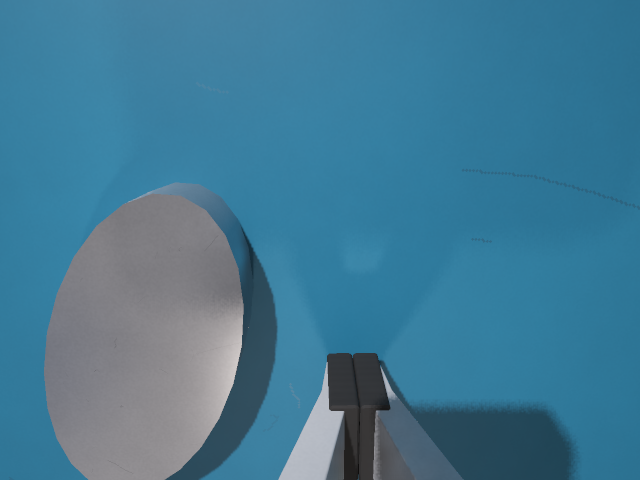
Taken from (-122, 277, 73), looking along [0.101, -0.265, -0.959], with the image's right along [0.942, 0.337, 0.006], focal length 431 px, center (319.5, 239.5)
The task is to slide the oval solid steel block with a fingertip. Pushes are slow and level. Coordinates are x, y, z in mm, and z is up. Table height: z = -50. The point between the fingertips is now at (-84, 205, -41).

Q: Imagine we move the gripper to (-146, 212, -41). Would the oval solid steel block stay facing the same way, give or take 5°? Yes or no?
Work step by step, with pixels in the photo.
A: The push goes from (351, 386) to (161, 302).
In the photo, it goes mostly left.
The center of mass is at (153, 342).
The push's line passes above the center of mass.
Pushing left, above the center of mass, turns it counterclockwise.
Answer: No
